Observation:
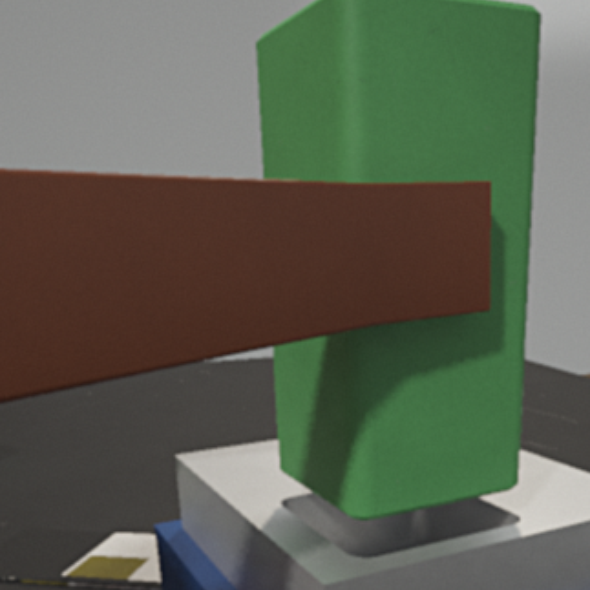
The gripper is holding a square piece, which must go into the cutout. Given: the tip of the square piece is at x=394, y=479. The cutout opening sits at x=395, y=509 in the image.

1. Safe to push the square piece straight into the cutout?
Yes. It's lined up and straight, so push it straight in.
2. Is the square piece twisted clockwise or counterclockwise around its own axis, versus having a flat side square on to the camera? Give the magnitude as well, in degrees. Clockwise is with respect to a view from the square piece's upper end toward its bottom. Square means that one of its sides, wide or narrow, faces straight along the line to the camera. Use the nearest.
31° counterclockwise
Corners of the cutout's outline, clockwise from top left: x=274, y=499, x=423, y=471, x=530, y=520, x=357, y=561
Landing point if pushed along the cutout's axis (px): x=394, y=509
